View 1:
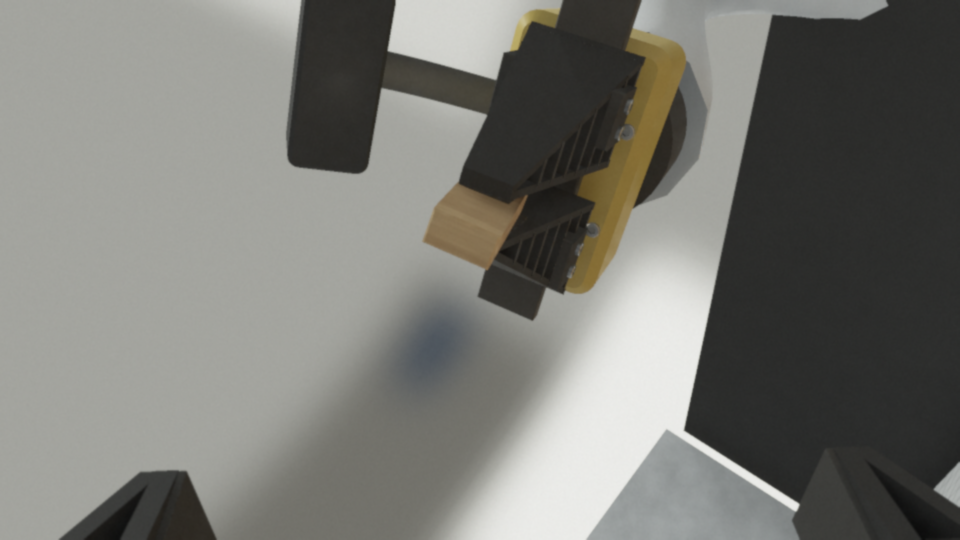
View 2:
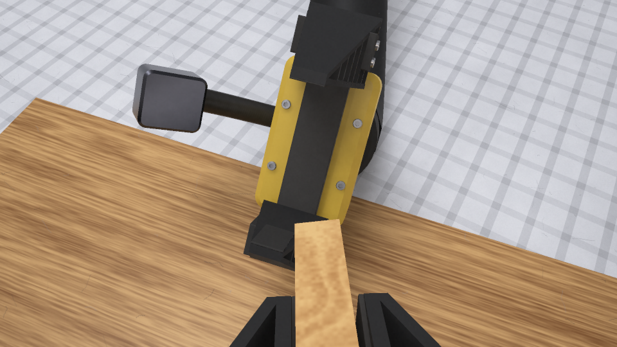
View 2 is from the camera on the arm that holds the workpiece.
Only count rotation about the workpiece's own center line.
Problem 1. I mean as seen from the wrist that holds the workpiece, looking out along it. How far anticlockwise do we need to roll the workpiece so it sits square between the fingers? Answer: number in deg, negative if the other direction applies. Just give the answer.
-5

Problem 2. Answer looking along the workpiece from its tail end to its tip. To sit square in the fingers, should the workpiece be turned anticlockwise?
no

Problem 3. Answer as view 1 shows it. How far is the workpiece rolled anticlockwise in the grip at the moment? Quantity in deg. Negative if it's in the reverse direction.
-5

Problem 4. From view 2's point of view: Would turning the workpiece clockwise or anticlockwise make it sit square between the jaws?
clockwise
